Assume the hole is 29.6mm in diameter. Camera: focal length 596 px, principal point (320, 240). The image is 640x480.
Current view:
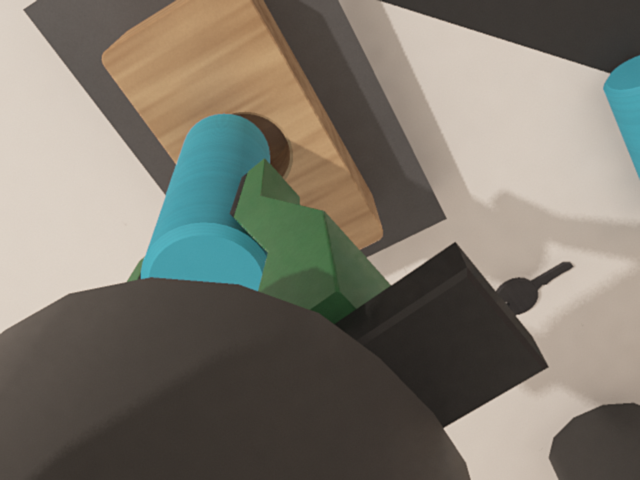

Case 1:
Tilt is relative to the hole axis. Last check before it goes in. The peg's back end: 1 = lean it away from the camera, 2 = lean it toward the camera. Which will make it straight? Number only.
1
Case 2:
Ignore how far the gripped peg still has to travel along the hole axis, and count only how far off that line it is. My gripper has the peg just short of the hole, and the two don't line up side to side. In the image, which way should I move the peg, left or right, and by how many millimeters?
Right, 7.0 mm
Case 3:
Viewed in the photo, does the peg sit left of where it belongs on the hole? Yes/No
Yes
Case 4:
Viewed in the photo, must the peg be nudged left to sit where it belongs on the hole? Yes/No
No
